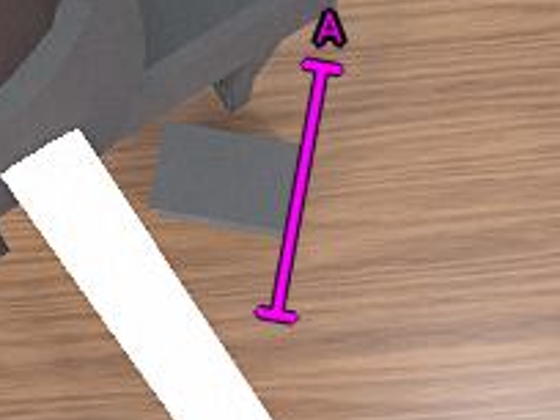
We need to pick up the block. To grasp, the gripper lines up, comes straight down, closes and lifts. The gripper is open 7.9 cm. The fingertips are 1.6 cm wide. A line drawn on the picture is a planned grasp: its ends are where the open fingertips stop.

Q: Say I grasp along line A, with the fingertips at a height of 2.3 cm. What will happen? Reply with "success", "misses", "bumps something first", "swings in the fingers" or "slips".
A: success
